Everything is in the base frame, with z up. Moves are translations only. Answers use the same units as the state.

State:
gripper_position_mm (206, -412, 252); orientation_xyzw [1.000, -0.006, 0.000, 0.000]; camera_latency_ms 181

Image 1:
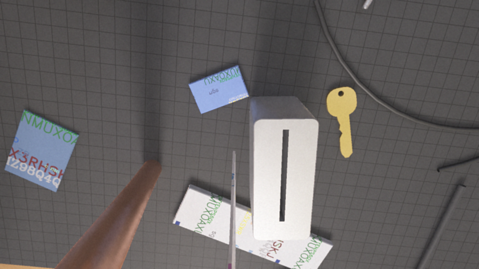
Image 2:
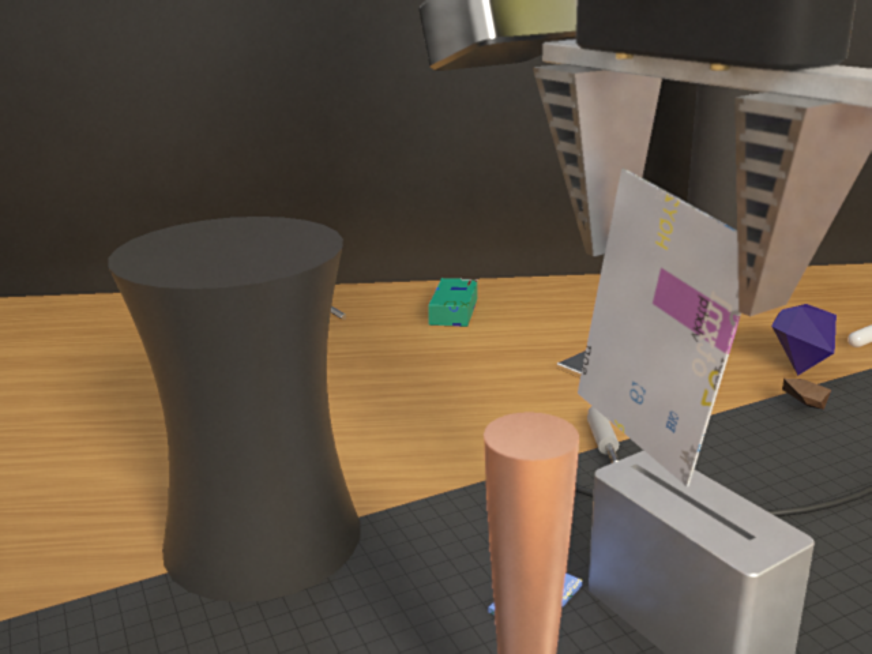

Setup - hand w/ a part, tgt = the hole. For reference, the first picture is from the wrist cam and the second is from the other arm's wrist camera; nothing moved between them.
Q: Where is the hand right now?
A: (206, -412, 252)
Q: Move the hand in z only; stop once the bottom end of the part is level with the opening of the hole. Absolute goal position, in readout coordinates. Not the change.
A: (206, -412, 220)
